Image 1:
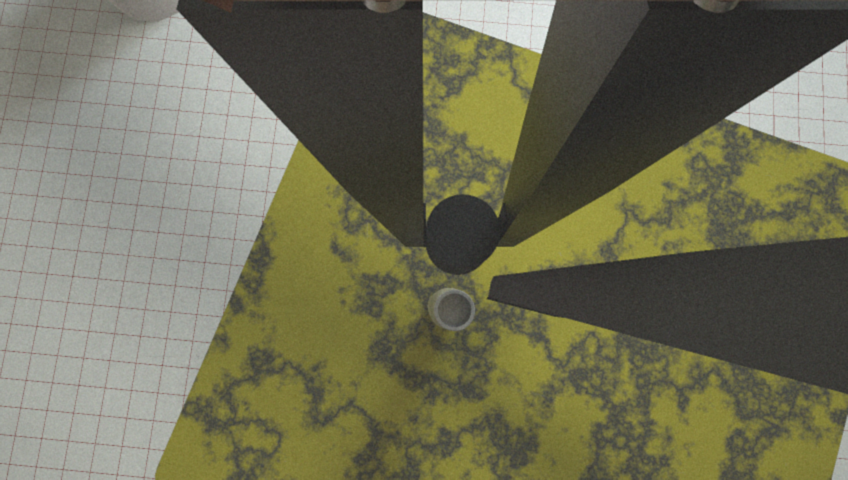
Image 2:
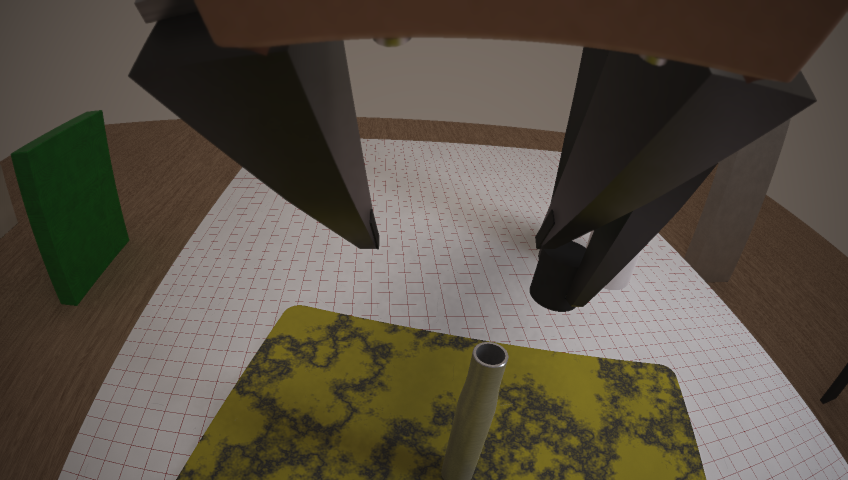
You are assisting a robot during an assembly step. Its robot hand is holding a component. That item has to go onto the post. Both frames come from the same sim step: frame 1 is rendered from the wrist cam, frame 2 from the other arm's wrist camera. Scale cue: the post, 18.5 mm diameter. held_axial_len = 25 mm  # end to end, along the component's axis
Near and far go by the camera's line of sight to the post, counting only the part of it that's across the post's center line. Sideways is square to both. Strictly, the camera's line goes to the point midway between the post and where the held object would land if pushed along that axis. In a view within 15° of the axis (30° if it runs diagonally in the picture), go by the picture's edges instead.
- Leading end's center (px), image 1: (457, 242)
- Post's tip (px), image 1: (454, 310)
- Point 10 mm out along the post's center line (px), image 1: (456, 310)
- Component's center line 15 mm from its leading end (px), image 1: (460, 235)
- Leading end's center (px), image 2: (553, 296)
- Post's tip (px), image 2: (490, 354)
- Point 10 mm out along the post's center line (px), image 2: (494, 339)
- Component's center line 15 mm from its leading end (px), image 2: (562, 270)
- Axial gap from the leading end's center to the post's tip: 35 mm
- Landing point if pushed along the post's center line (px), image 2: (536, 347)
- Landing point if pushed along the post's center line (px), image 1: (452, 252)

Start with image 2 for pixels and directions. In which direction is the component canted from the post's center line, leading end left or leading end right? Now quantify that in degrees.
2 deg left

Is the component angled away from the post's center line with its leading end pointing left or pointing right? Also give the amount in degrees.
2 deg left

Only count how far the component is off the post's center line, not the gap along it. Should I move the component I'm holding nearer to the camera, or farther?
I should move it nearer.

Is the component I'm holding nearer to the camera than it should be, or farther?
It's farther than it should be.

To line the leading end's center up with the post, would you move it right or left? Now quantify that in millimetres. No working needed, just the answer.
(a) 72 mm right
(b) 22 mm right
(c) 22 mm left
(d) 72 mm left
c

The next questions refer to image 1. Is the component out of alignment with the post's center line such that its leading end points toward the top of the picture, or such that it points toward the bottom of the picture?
Down

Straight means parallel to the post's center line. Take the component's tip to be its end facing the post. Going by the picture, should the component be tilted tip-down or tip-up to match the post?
tip-up
